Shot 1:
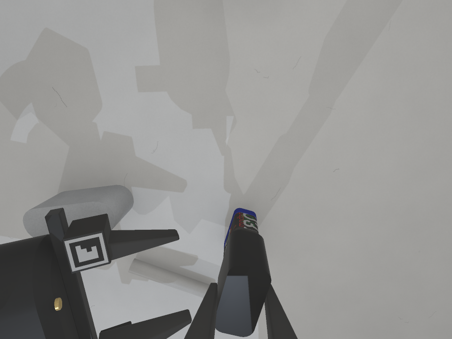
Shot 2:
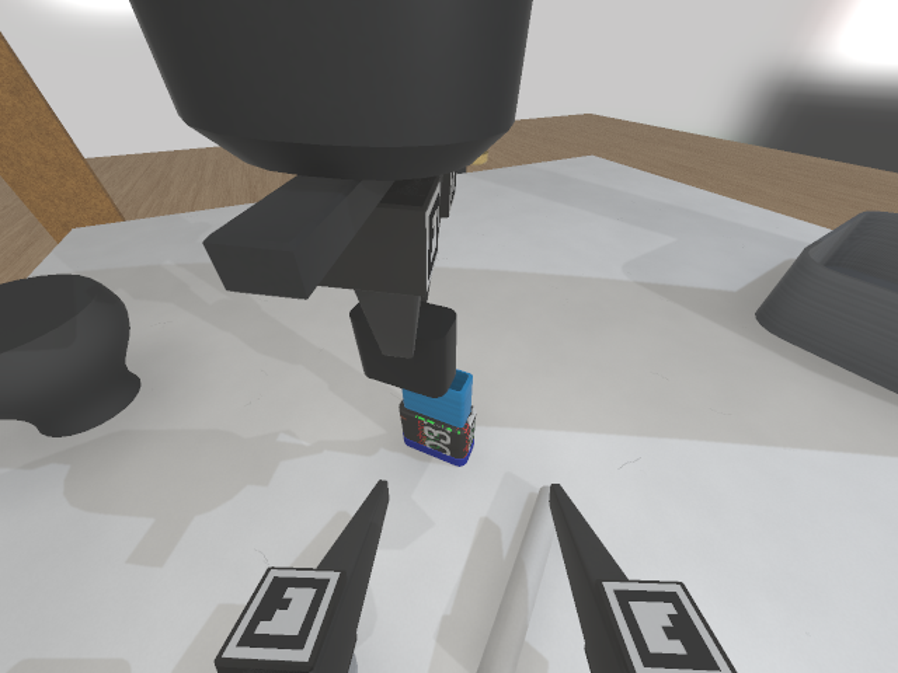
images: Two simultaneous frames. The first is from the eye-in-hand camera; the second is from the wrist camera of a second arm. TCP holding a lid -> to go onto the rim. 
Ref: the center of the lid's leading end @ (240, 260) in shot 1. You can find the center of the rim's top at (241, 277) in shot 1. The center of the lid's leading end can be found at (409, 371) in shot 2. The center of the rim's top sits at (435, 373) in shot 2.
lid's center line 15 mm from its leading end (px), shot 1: (240, 282)
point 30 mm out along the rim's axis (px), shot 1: (242, 331)
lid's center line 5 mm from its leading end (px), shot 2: (408, 361)
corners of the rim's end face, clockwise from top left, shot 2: (410, 354), (474, 374), (464, 394), (397, 372)
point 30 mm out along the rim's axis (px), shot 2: (432, 304)
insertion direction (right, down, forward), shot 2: [0.00, 0.75, 0.66]
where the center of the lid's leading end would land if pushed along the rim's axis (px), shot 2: (409, 371)
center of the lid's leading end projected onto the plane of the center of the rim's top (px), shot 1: (240, 260)
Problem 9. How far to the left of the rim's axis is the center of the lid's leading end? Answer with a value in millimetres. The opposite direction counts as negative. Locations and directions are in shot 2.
9
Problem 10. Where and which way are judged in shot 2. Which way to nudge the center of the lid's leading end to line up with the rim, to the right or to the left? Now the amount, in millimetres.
9 mm right
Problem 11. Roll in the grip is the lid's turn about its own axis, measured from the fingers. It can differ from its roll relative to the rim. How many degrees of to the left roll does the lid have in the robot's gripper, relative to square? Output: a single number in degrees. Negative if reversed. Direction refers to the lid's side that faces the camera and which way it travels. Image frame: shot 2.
15
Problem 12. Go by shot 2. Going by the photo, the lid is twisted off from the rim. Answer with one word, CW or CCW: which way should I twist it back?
CW
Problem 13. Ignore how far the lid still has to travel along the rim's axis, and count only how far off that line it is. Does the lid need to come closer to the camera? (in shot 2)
Yes.
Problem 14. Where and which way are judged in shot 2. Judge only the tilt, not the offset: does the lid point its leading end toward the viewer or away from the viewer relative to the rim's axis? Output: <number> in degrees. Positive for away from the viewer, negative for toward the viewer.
0
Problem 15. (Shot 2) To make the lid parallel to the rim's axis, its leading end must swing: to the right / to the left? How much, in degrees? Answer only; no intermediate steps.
0 degrees
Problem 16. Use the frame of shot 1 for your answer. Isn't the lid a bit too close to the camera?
Yes
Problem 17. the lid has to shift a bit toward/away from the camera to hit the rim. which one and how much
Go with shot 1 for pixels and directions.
away, 9 mm
